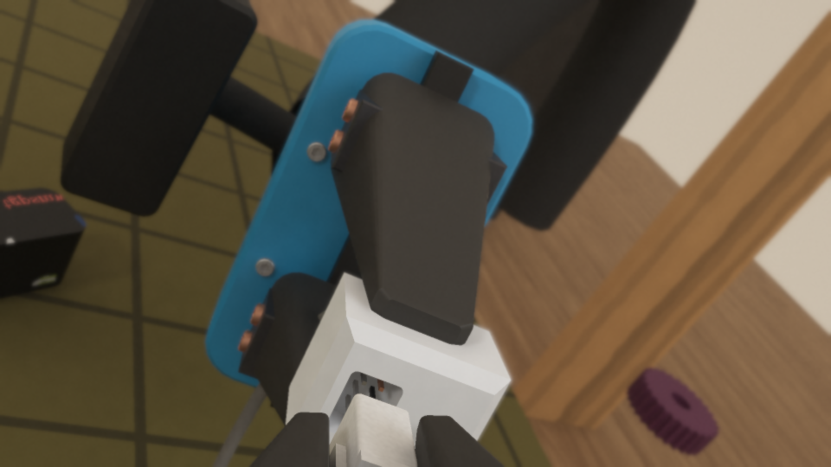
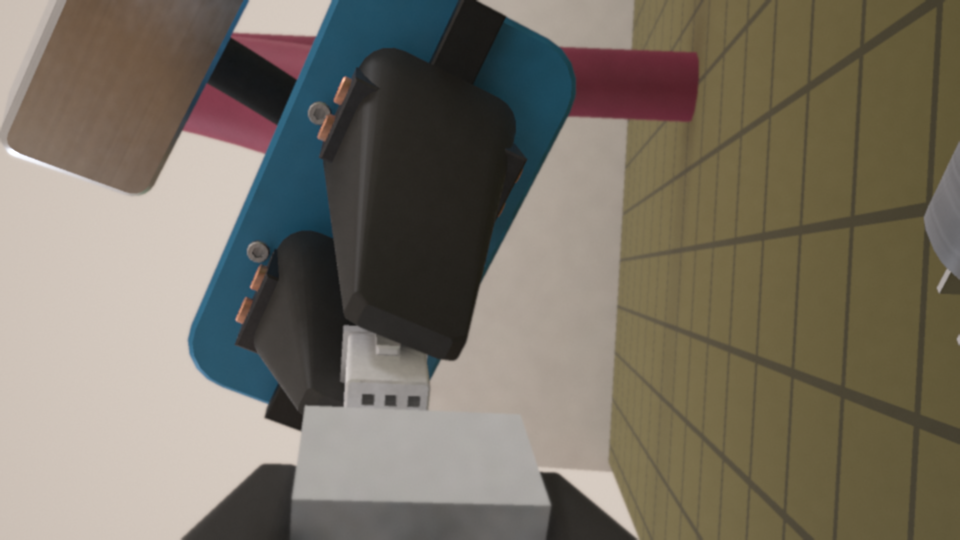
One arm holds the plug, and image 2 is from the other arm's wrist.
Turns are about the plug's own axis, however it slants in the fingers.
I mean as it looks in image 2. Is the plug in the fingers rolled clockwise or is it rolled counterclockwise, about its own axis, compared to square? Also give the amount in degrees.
counterclockwise, 20 deg
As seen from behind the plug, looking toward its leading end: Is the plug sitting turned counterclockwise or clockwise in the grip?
clockwise
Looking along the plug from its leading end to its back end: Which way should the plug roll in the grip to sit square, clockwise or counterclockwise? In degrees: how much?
clockwise, 20 deg
